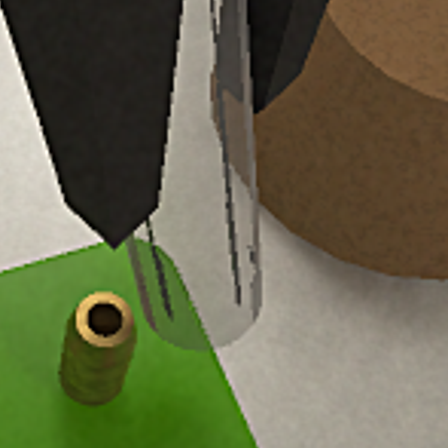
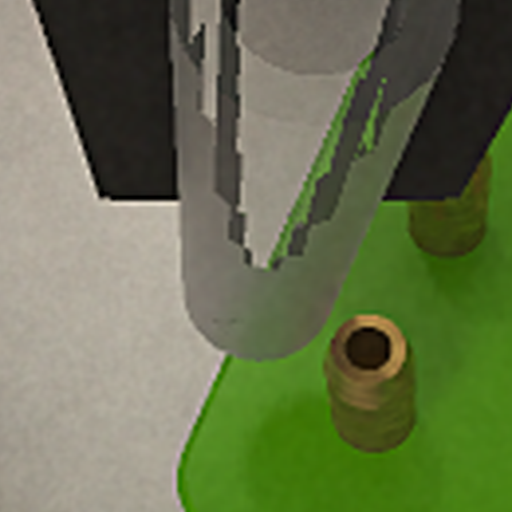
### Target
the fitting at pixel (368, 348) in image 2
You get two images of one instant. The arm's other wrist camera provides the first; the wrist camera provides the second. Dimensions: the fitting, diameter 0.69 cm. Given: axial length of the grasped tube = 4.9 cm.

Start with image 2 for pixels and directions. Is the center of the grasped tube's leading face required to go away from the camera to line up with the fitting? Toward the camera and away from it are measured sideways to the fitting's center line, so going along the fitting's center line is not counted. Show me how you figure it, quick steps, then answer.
Image 2: lower end at (258, 286), fitting at (368, 348)
Image 1: lower end at (201, 295), fitting at (104, 319)
Let g be the gap along the axis, d the offset away from image 2's camera, and s the offset to the right in image 2
s ≈ -7.2 mm
In image 2 it looks 5.0 mm out along the axis: 0.39 g + 0.92 d + 0.09 s = 5.0
In image 1 it looks 4.2 mm out along the axis: 0.42 g - 0.41 d - 0.81 s = 4.2
Solving: g = 1.5 mm, d = 5.5 mm
Final answer: No

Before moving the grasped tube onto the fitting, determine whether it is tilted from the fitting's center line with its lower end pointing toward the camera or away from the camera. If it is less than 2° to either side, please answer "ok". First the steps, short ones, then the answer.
Lower end at (258, 286)
30 mm back along its center line: (283, 151)
If it were straight, that would be at (202, 50)
The difference has a component of 102.7 px toward the camera
At about 15.41 px/mm, that's 102.7 / 15.41 = 6.7 mm
Its top leans asin(6.7 / 30) = 13° that way, so its lower end points away from the camera
Final answer: Away

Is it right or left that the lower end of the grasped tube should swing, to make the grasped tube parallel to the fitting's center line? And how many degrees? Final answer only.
Right, 7°

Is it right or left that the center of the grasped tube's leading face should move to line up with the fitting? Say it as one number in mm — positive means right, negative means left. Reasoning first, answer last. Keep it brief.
Lower end at (258, 286), fitting at (368, 348)
Gap along the axis ≈ 1.4 mm
Pushed straight on, it lands at (260, 294)
Its miss has a component of 97.7 px left
Scale that way ≈ 13.59 px/mm
Offset = 97.7 / 13.59 = 7.2 mm
Final answer: 7.2
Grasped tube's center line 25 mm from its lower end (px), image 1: (176, 130)
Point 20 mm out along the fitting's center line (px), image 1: (131, 207)
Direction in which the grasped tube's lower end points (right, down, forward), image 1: [0.13, 0.63, 0.77]
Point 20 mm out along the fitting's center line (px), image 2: (357, 217)
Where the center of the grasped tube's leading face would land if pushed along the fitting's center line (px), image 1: (198, 302)

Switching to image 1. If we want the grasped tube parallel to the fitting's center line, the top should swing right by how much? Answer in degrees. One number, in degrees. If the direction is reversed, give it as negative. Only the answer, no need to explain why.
14

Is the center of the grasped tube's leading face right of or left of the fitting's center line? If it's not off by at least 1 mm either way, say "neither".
Right

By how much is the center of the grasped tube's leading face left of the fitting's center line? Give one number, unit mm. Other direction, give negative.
-7.8
